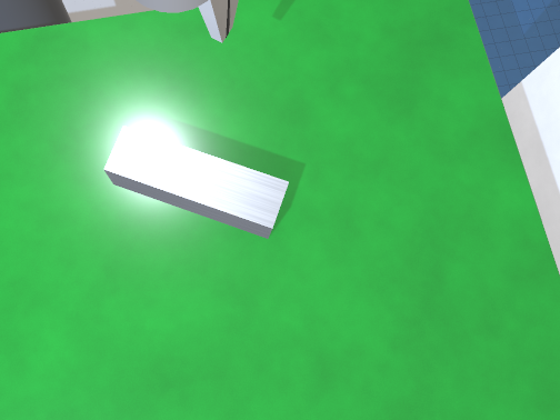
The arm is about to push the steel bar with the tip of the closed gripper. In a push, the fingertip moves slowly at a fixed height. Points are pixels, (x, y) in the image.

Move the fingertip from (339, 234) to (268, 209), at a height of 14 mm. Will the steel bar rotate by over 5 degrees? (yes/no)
no
